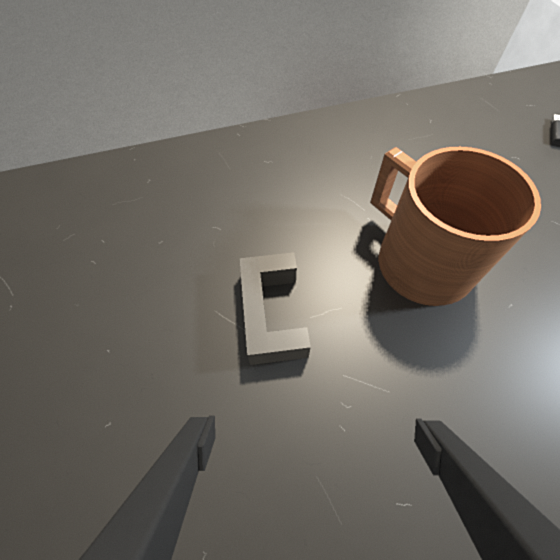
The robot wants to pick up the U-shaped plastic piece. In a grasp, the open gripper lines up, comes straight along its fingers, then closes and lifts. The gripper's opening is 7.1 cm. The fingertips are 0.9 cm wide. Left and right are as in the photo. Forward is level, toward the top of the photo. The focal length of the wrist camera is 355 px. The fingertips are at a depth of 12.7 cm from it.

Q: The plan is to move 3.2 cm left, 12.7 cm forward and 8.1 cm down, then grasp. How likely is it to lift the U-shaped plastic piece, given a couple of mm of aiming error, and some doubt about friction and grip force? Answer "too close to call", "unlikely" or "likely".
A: unlikely
